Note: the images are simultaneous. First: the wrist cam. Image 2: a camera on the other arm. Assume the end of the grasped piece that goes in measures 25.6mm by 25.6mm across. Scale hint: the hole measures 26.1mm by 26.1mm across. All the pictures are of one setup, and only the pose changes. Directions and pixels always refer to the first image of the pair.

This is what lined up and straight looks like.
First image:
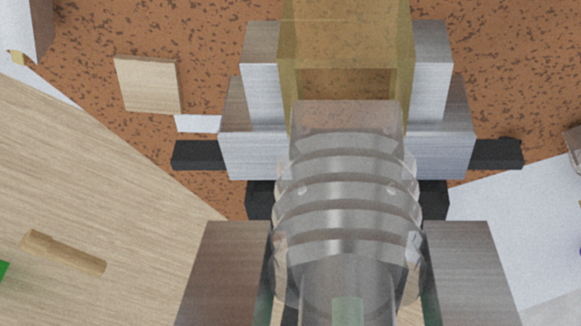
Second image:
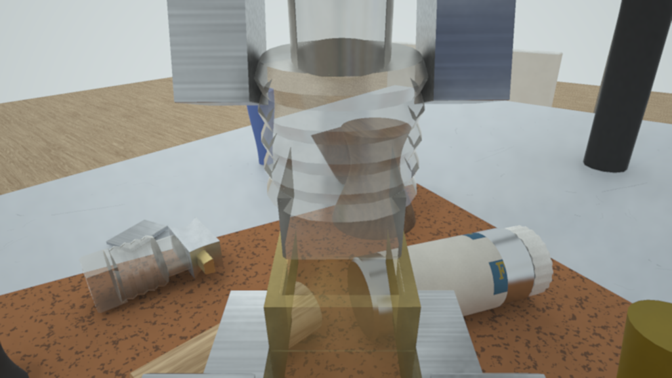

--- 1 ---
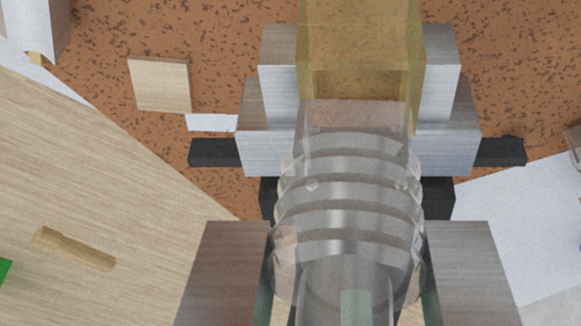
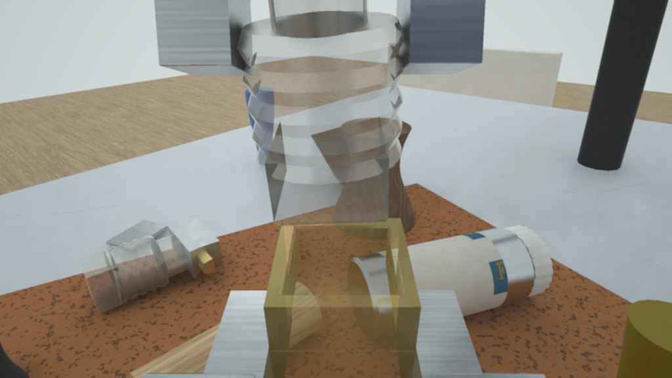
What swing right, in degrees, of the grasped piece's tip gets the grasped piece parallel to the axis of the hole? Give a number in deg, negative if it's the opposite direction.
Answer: -2
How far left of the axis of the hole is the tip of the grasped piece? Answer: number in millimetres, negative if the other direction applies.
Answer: 2.2
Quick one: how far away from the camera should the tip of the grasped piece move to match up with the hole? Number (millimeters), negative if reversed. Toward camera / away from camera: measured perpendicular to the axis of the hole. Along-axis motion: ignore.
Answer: 6.4
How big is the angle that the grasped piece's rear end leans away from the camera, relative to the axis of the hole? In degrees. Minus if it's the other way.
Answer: 0
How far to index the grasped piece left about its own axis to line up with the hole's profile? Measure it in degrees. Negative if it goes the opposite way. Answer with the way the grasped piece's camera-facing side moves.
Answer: 0
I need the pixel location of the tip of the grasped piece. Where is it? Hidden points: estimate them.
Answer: (352, 129)
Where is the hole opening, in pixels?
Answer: (359, 102)
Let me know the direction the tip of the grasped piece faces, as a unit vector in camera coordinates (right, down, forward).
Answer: [0.05, -0.74, 0.67]
